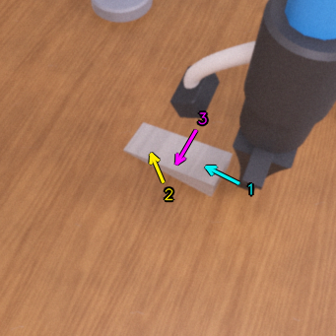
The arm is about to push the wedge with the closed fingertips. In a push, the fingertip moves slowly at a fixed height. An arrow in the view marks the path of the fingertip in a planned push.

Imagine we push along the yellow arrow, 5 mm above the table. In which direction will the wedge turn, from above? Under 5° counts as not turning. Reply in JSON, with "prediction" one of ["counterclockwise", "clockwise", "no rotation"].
{"prediction": "clockwise"}

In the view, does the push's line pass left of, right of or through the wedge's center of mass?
Left of it

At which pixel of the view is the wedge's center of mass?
(187, 160)

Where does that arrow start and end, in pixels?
From (163, 181) to (151, 154)
